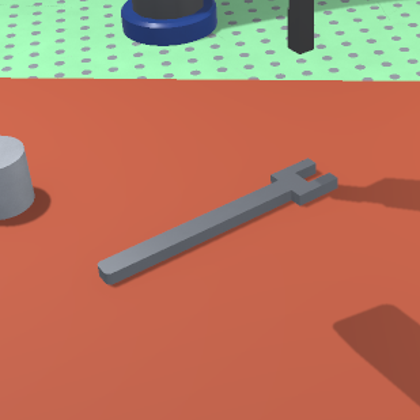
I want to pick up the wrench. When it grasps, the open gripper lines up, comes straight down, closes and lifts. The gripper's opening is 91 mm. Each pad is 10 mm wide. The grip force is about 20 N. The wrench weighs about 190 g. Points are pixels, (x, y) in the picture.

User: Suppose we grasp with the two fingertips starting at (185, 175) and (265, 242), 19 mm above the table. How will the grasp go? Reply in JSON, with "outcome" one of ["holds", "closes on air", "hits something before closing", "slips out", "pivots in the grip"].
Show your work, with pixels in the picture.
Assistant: Way in: clear.
Between the pads: nothing. They close 10 mm short of it.
Answer: {"outcome": "closes on air"}
